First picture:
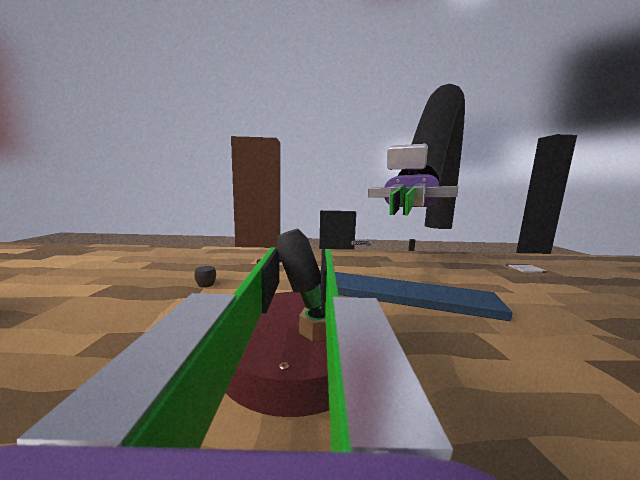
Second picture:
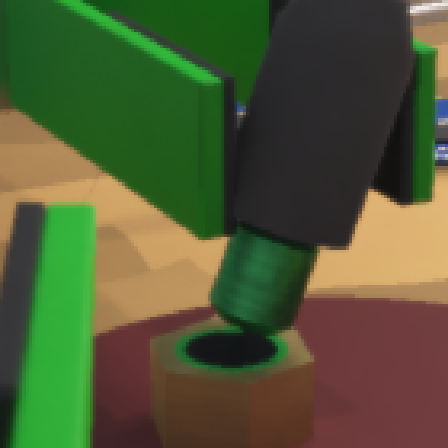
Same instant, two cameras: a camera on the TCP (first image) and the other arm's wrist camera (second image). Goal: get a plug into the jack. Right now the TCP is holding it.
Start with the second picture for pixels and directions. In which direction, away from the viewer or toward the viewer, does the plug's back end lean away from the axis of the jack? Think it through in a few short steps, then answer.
If it were straight, the plug would be seen about 68° from end-on
It's seen about 77° from end-on
Its back end leans 77 - 68 = 9° away from the viewer, so its leading end points toward the viewer
Final answer: away

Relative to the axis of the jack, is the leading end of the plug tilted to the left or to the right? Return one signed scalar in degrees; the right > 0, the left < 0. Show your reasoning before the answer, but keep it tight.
Leading end at (246, 324)
30 mm back along its center line: (322, 106)
If it were straight, that would be at (246, 101)
The difference has a component of 76.9 px to the right
At about 7.94 px/mm, that's 76.9 / 7.94 = 9.7 mm
Its back end leans asin(9.7 / 30) = 19° that way, so its leading end points to the left
Final answer: -19

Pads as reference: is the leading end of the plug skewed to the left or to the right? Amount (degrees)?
left, 21°
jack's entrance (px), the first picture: (318, 313)
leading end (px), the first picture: (315, 306)
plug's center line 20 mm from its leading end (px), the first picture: (304, 275)
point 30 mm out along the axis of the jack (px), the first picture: (319, 263)
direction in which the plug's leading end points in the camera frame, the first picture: [0.33, 0.93, 0.18]
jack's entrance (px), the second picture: (231, 349)
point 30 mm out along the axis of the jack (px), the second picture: (230, 128)
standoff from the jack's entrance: 3.8 mm
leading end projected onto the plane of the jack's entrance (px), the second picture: (246, 350)
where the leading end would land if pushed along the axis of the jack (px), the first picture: (315, 312)

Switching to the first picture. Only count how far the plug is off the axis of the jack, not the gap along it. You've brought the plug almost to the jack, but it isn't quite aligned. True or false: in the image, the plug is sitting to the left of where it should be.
True

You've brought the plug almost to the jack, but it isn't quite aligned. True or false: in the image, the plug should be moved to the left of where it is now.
False

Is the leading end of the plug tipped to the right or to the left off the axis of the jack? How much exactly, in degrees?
right, 21°

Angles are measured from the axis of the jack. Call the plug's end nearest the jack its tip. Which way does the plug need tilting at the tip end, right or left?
Left
